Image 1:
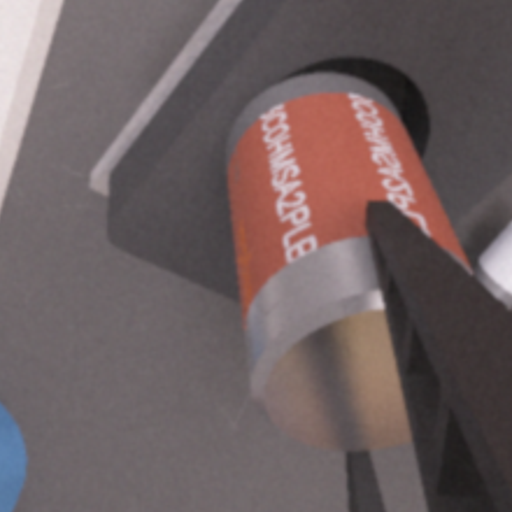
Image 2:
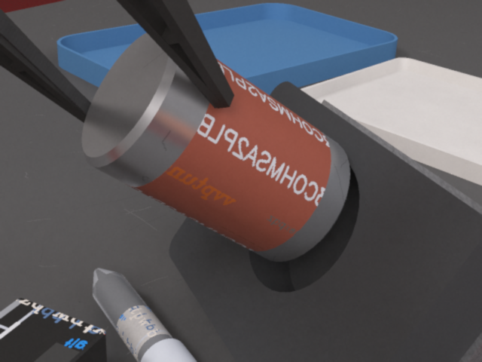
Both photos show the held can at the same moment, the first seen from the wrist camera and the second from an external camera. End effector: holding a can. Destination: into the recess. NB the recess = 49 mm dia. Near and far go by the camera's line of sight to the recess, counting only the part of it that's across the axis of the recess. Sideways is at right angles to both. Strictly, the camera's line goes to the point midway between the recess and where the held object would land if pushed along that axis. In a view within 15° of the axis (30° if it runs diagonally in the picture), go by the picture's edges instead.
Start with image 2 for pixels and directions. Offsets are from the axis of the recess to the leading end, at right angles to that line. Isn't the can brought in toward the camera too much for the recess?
No
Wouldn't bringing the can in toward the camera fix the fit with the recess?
Yes
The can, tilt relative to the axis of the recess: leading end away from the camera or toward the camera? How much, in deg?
Toward, 3 degrees
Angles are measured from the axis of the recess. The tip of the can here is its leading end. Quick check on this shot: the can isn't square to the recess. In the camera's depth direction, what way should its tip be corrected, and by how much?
Away from the camera, 3°
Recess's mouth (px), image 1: (336, 145)
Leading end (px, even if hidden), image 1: (313, 148)
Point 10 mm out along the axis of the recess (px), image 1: (346, 167)
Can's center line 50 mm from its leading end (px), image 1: (353, 293)
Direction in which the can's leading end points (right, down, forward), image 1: [-0.10, -0.64, 0.77]
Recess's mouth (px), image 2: (300, 220)
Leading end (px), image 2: (301, 201)
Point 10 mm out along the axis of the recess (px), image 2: (279, 209)
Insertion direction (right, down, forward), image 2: [0.72, 0.39, 0.57]
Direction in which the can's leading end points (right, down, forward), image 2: [0.73, 0.43, 0.53]
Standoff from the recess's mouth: 1.3 mm
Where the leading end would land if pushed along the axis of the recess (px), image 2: (304, 202)
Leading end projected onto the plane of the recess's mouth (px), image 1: (312, 145)
